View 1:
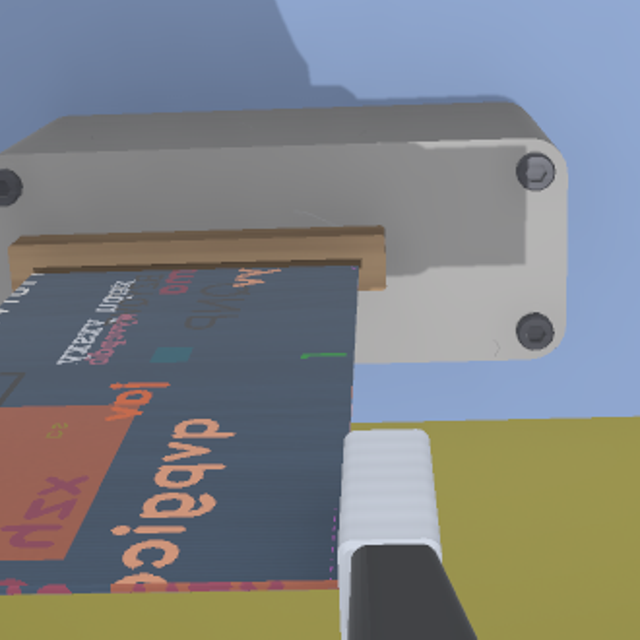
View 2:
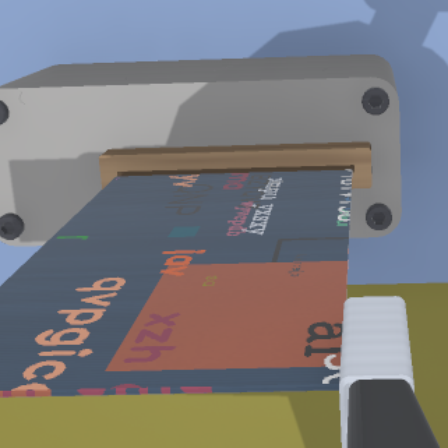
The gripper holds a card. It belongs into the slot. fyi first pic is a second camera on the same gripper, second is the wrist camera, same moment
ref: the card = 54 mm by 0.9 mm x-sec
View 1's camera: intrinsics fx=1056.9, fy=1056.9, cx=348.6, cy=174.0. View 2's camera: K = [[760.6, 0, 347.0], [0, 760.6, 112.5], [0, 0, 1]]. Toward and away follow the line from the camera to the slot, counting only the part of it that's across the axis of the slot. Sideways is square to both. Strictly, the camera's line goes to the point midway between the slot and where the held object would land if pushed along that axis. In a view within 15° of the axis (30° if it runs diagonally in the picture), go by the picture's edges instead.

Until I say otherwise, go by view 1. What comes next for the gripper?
It's lined up and straight, so slide it straight in.
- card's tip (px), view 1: [194, 271]
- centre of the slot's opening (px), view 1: [197, 268]
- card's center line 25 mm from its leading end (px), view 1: [165, 327]
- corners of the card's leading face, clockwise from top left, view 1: [40, 273], [350, 265], [350, 270], [41, 278]
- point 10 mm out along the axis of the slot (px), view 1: [186, 288]
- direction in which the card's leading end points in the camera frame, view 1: [0.03, -0.23, 0.97]
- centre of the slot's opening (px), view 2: [235, 171]
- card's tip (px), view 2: [233, 174]
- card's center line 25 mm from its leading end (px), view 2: [212, 212]
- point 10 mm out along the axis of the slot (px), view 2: [227, 185]
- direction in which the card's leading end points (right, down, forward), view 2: [0.02, -0.22, 0.98]
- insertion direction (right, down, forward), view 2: [0.02, -0.22, 0.98]
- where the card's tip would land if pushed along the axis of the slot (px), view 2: [235, 172]
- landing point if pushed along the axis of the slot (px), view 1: [197, 267]
